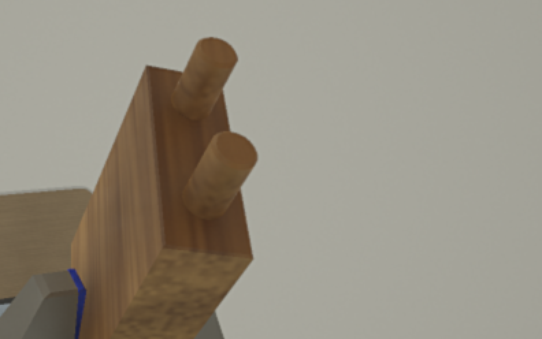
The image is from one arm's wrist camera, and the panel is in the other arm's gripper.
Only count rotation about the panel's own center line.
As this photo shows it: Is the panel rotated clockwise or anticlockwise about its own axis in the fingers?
Clockwise
